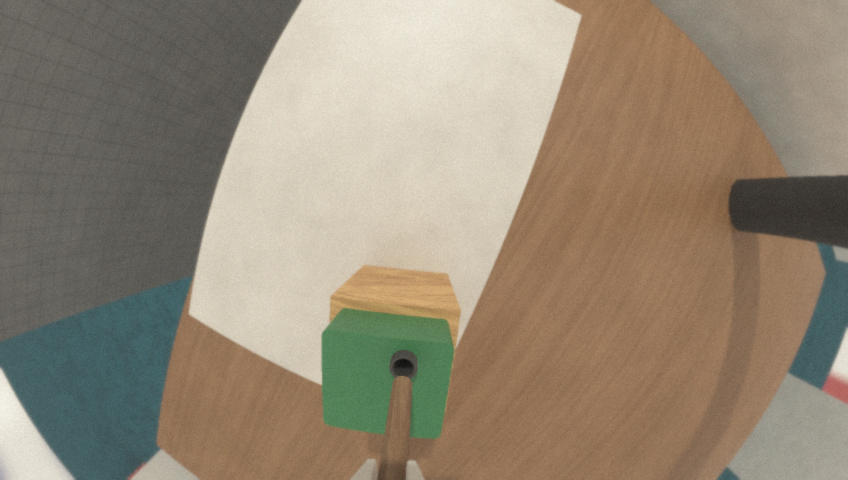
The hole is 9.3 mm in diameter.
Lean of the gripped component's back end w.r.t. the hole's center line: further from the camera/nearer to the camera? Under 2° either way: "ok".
ok
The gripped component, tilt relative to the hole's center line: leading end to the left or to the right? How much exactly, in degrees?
0°
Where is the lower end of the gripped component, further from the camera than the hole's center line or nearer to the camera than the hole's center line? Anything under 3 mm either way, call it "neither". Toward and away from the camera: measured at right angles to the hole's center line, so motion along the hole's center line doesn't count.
neither
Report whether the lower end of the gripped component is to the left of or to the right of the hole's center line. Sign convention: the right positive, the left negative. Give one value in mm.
+0.4
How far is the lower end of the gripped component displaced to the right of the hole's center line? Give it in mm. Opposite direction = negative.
+0.4
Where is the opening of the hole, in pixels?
(403, 368)
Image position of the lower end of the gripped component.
(402, 382)
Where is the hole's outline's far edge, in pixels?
(402, 377)
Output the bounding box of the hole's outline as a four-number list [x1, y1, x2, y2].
[392, 358, 414, 377]
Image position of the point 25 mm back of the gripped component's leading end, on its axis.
(398, 421)
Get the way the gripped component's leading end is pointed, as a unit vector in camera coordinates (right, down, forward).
[-0.01, -0.11, 0.99]
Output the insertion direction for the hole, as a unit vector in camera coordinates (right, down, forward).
[0.00, -0.09, 1.00]
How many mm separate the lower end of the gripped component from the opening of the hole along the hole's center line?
11.1 mm
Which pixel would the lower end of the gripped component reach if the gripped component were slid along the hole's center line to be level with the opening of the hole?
(404, 369)
